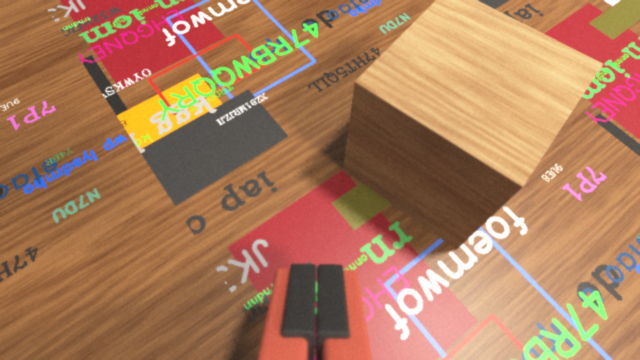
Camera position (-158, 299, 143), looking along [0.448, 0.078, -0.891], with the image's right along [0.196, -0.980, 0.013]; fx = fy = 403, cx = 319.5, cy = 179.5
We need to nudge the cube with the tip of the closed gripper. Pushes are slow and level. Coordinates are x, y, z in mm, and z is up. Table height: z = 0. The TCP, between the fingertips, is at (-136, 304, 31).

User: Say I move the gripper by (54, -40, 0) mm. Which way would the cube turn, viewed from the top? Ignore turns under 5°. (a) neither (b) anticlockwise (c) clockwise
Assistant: b

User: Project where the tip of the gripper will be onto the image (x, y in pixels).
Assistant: (470, 151)
